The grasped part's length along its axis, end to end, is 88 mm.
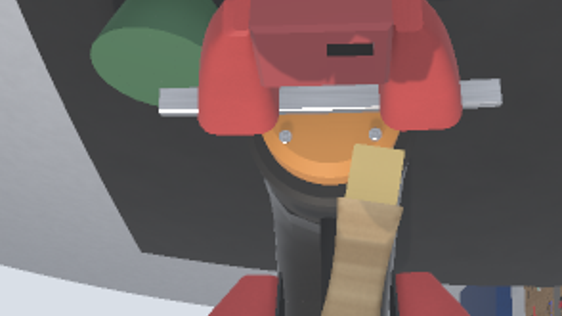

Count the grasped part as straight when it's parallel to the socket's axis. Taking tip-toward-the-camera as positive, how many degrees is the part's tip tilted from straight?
15 degrees
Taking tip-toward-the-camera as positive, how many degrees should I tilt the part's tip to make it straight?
-15 degrees
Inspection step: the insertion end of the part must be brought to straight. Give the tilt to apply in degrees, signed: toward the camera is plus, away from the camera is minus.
-15°
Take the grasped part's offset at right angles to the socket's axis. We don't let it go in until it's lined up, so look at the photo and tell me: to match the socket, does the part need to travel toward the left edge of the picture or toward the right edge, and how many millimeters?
Toward the left edge, 5.9 mm
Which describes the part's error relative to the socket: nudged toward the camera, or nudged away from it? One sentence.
It's nudged toward the camera.
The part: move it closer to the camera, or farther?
Farther
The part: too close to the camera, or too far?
Too close
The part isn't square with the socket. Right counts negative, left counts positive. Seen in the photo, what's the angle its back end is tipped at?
12°
